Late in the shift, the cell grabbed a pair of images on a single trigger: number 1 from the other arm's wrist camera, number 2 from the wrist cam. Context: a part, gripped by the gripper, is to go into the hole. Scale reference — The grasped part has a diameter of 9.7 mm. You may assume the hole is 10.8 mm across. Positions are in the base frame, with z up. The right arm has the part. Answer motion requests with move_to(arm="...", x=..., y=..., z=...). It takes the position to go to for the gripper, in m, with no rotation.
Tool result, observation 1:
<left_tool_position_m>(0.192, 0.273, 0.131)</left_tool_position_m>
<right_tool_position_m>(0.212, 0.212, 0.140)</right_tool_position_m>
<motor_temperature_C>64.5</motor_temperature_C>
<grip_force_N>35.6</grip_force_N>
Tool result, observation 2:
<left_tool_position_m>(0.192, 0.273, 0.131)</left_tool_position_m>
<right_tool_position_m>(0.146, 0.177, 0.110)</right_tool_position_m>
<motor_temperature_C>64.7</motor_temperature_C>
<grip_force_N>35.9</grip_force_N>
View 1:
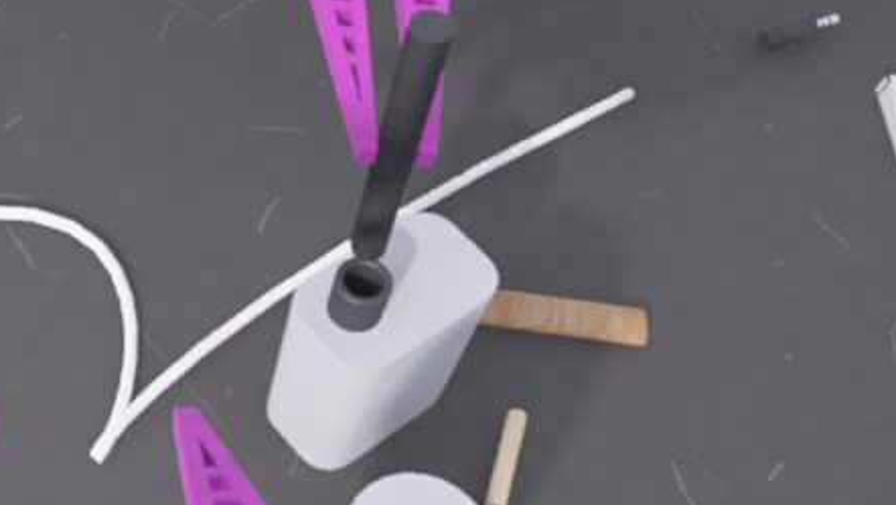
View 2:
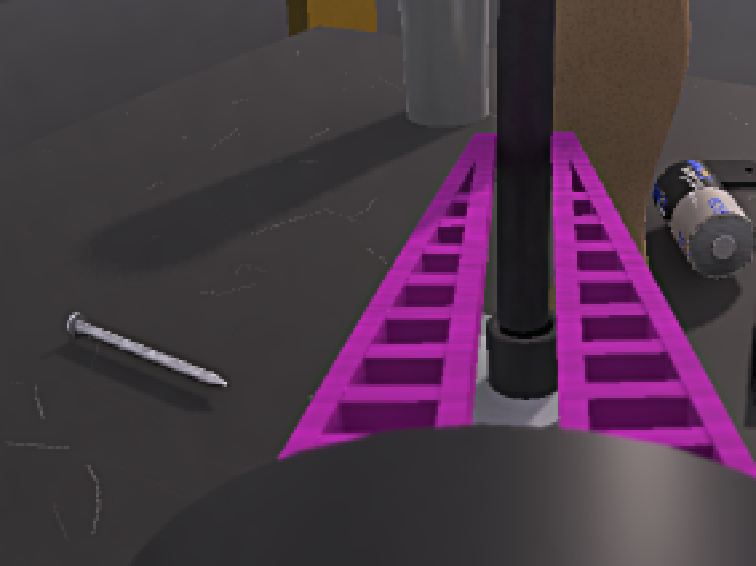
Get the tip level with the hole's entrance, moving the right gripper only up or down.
move_to(arm="right", x=0.146, y=0.177, z=0.105)
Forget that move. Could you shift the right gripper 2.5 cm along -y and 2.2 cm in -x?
move_to(arm="right", x=0.124, y=0.152, z=0.110)
